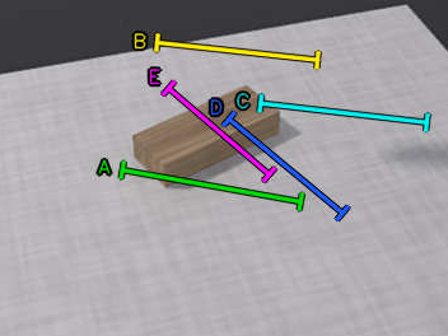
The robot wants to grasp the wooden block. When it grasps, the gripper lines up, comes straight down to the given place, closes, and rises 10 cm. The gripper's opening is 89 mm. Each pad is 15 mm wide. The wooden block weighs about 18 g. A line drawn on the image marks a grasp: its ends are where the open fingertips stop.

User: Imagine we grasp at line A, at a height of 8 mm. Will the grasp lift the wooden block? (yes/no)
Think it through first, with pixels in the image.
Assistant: Open fingertips: [122, 170] and [300, 201]
Way in: clear.
The fingers overlap it by 7 mm from their tips.
They only catch its edge, so the first finger pushes it aside.
Answer: no
